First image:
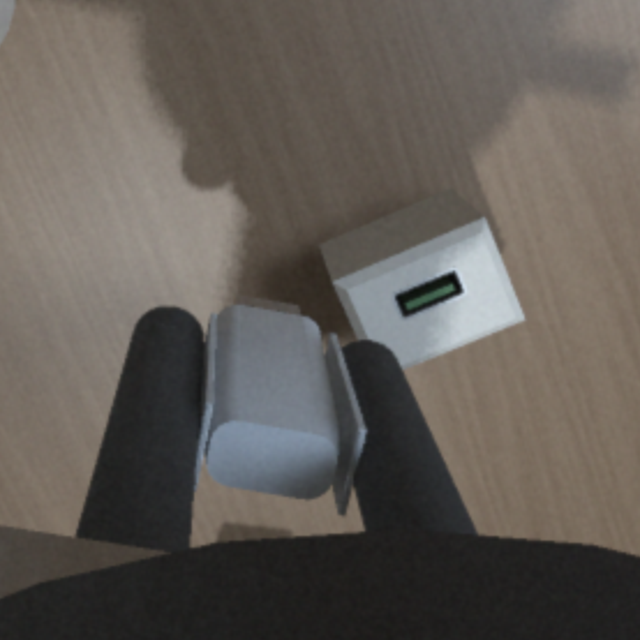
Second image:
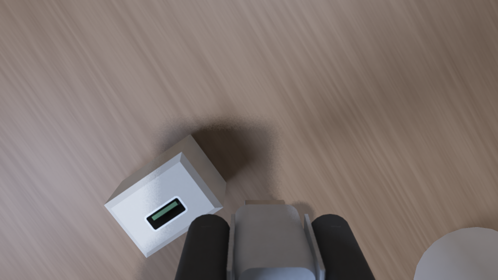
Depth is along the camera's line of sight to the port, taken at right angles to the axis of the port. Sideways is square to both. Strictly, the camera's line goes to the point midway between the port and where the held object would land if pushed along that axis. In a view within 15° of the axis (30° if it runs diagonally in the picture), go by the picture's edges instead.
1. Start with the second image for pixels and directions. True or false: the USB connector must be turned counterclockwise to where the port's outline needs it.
True
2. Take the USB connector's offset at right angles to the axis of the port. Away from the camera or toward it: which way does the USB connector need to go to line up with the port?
away
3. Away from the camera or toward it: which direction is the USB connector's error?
Toward the camera.
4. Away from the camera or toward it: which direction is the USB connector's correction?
Away from the camera.
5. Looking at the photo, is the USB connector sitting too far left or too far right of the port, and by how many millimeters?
Too far right, 30 mm
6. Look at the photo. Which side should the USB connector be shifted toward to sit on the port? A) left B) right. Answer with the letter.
A
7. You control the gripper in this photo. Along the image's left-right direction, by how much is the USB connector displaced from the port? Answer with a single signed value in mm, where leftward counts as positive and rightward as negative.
-30 mm
